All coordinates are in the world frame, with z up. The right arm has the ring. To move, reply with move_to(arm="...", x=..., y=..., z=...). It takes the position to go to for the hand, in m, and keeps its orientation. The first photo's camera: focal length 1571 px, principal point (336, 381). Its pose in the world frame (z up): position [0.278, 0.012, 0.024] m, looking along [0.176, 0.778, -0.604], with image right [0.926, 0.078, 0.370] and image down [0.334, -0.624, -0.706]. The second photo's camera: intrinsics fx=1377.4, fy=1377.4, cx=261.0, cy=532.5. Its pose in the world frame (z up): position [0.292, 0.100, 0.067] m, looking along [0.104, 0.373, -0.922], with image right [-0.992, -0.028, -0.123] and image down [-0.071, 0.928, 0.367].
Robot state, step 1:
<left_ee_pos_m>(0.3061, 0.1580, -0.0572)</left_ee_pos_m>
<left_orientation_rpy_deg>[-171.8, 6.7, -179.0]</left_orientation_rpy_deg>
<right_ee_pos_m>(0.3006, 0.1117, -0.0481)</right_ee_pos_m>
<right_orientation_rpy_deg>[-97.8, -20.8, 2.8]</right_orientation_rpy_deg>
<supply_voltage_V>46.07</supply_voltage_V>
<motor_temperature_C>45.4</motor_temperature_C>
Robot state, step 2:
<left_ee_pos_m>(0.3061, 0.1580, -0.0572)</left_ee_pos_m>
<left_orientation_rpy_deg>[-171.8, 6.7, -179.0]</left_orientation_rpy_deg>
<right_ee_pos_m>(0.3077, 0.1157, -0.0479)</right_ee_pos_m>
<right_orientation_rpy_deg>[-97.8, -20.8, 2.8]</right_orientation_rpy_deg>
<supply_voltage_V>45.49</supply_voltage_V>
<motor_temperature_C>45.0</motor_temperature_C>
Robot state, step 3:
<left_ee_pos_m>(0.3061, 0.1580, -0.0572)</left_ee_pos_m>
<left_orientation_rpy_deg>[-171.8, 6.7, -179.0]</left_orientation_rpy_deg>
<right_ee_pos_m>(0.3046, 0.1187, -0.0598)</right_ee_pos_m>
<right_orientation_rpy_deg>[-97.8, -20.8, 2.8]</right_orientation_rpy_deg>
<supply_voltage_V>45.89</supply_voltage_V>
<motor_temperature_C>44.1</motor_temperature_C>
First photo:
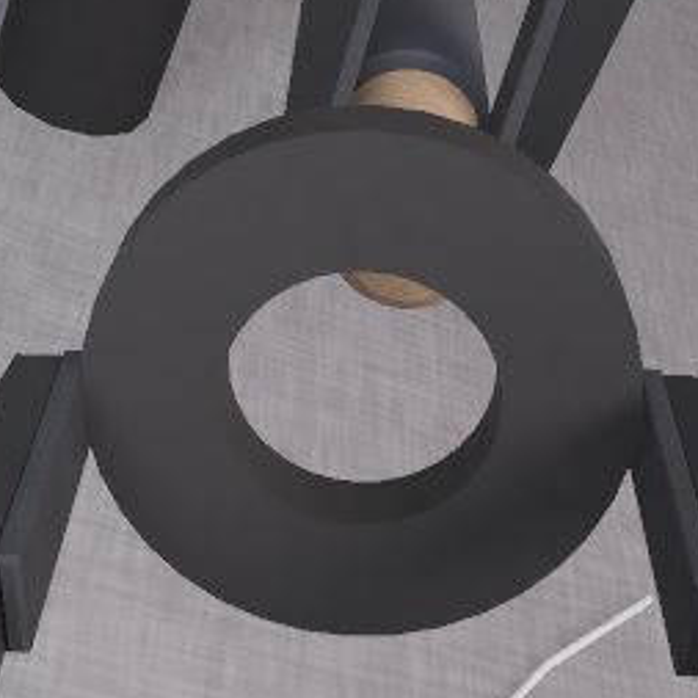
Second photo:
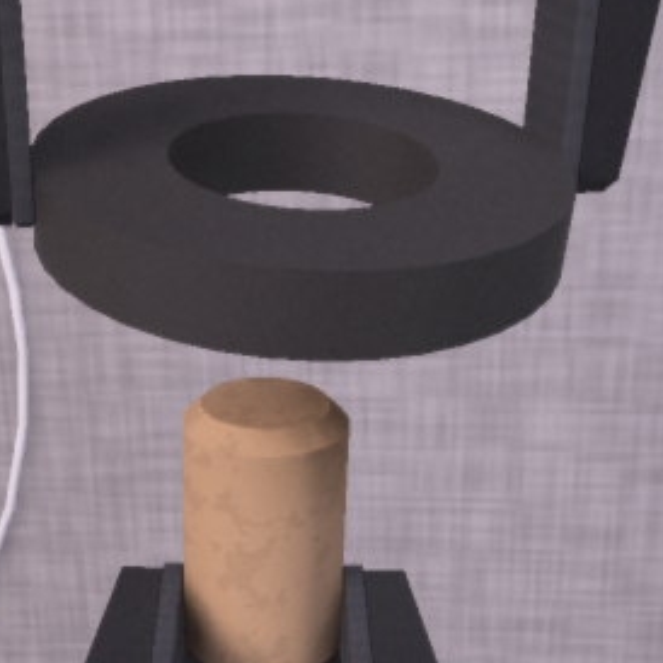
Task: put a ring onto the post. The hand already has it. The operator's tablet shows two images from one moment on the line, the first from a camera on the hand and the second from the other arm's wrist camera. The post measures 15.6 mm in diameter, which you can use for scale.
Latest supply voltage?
45.89 V
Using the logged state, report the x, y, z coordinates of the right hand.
(0.3046, 0.1187, -0.0598)
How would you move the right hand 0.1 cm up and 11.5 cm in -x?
move_to(arm="right", x=0.1896, y=0.1187, z=-0.0588)
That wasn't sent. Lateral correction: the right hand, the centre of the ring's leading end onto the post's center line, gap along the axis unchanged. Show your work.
Now at (0.3046, 0.1187, -0.0598)
Move by (0.0020, 0.0008, 0.0061)
x: 0.3046 + 0.0020 = 0.3066
y: 0.1187 + 0.0008 = 0.1195
z: -0.0598 + 0.0061 = -0.0537
Final answer: move_to(arm="right", x=0.3066, y=0.1195, z=-0.0537)
